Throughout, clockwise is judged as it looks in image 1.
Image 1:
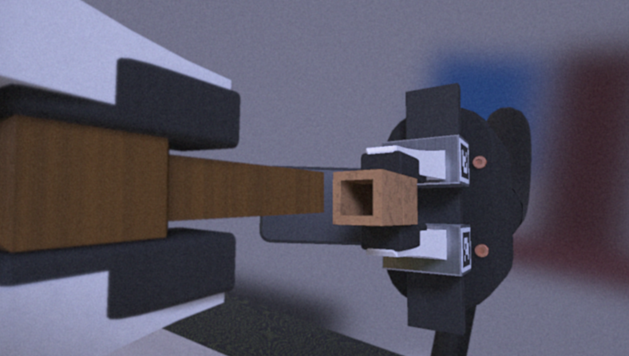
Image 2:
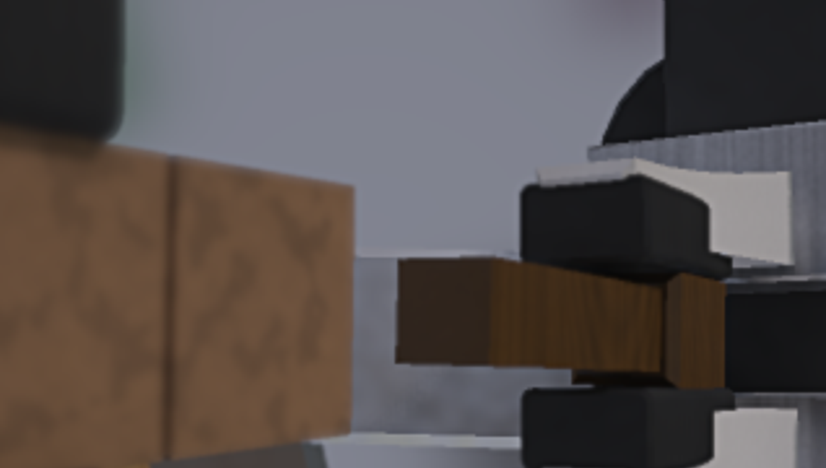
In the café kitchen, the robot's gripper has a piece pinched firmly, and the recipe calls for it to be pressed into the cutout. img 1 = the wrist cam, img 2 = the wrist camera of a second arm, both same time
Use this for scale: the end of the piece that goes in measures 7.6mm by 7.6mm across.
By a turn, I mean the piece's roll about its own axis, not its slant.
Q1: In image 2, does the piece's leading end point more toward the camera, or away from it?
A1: Toward

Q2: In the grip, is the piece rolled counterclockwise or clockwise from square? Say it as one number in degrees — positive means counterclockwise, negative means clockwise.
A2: +2
